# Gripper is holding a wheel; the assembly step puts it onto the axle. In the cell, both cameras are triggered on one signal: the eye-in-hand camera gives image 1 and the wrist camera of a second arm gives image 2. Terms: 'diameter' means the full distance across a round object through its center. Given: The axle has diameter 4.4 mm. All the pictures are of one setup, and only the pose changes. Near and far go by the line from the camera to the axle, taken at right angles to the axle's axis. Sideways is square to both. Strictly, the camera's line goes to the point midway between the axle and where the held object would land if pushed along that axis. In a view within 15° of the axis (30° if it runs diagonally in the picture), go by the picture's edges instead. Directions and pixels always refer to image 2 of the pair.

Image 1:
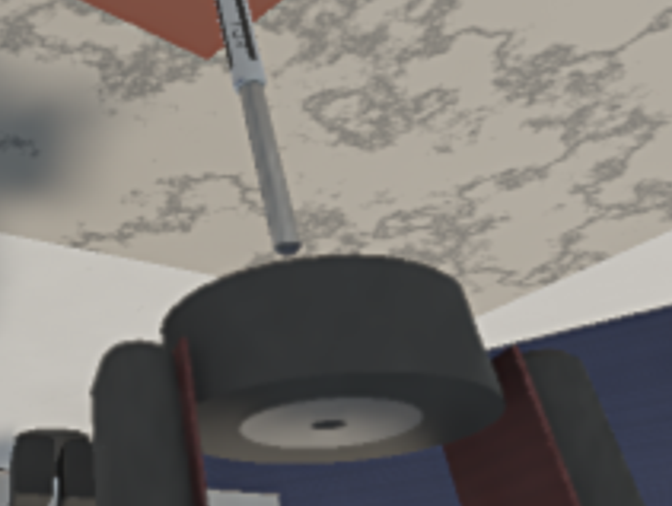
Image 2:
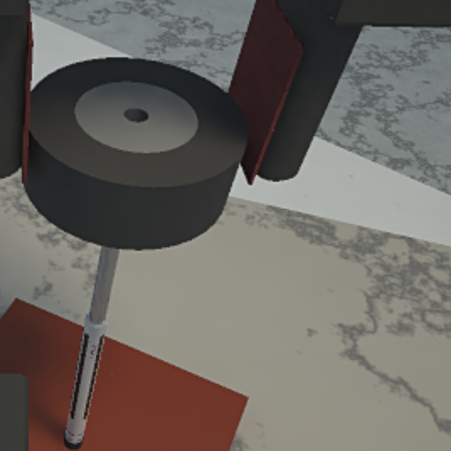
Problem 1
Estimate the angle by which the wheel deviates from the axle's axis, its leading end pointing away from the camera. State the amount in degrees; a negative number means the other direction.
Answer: 0.0
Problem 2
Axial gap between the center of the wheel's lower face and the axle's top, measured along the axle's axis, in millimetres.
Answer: 11 mm

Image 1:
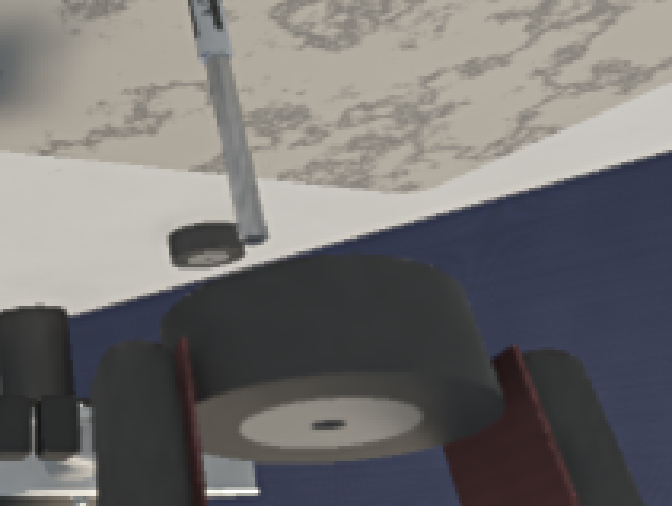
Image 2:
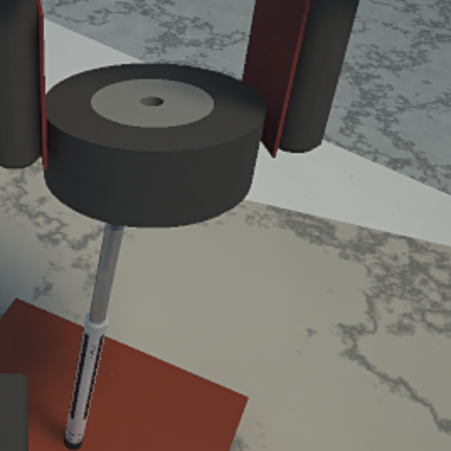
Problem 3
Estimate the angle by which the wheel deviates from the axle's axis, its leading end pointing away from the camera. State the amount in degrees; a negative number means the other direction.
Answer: -8.9
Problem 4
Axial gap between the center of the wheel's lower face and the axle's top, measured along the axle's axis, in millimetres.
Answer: 12 mm

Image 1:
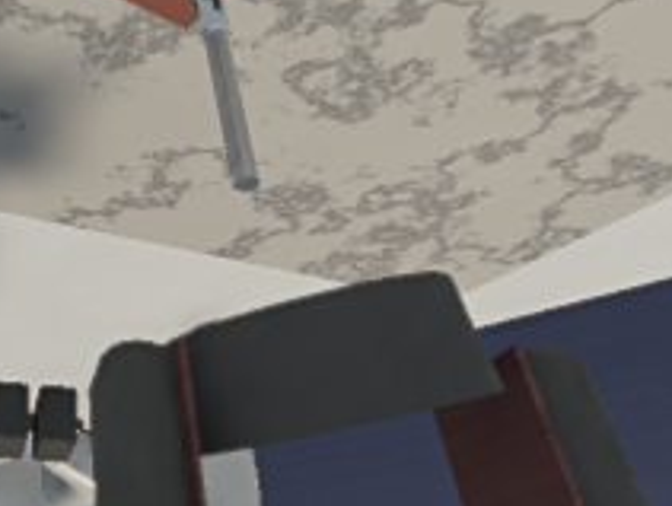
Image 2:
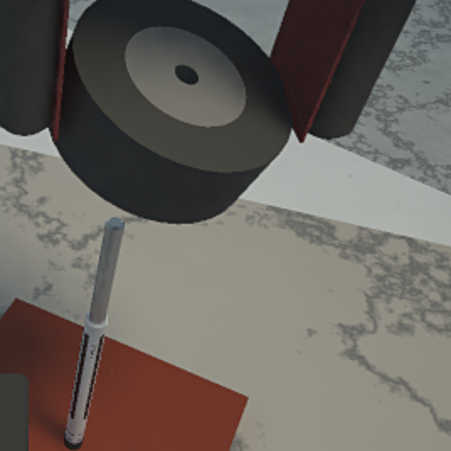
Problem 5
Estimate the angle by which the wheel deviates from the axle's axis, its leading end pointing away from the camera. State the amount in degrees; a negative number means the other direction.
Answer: 8.6
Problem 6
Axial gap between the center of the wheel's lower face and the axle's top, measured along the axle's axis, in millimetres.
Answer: 23 mm

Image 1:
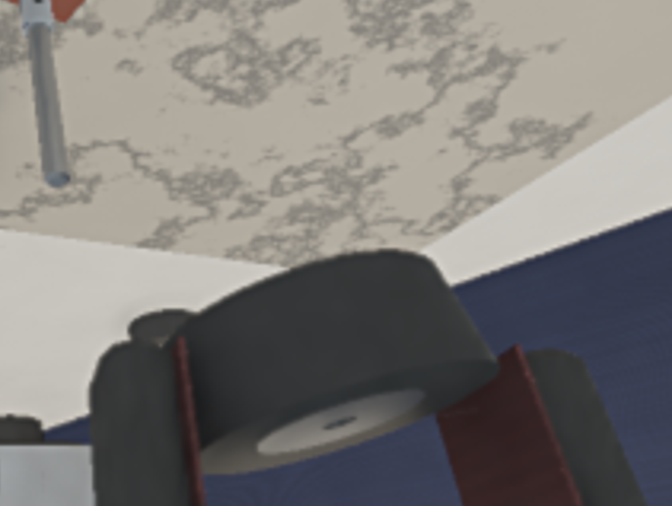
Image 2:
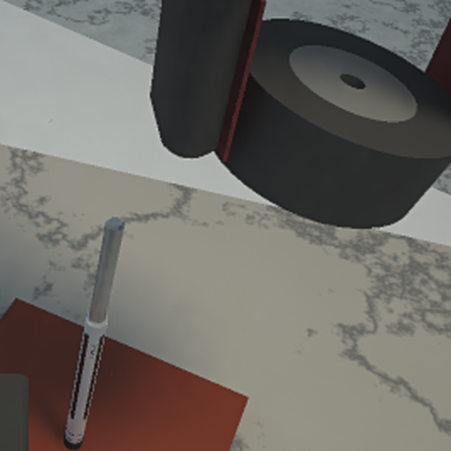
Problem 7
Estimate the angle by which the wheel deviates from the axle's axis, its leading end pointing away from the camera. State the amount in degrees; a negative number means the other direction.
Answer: -3.9
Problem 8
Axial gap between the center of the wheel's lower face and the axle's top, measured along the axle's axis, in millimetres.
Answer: 23 mm

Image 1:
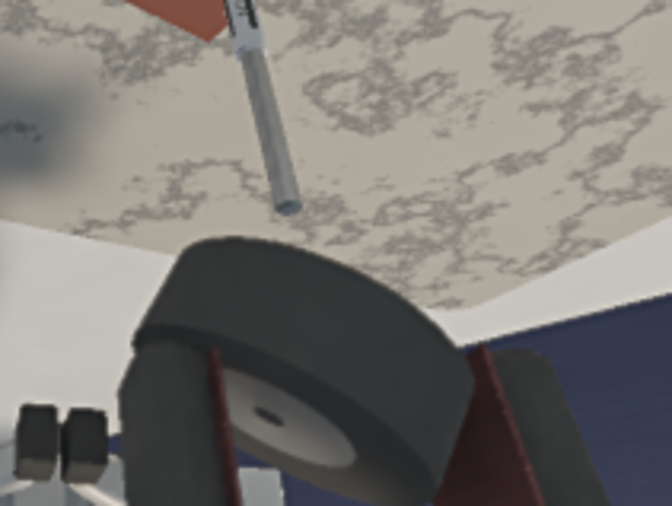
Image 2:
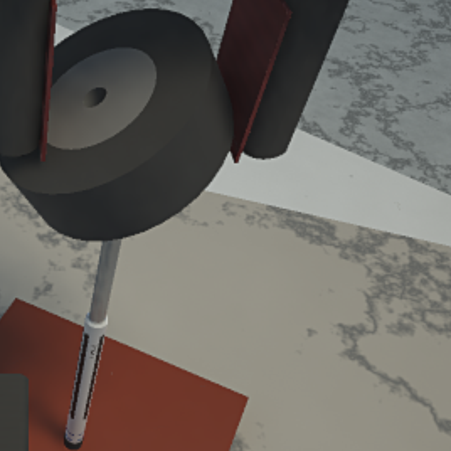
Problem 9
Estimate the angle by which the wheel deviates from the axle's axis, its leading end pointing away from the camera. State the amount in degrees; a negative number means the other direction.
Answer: 15.3
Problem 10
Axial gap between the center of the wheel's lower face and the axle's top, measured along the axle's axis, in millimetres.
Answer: 19 mm

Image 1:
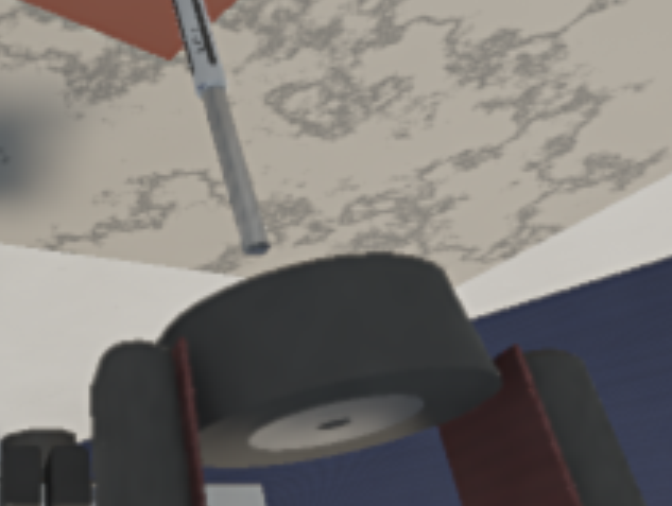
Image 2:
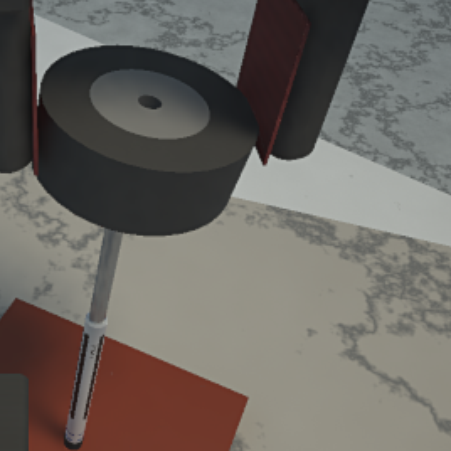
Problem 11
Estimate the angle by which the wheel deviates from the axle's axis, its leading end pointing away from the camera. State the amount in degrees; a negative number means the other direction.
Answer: -1.3
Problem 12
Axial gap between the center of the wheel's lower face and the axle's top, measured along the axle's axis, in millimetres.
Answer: 13 mm
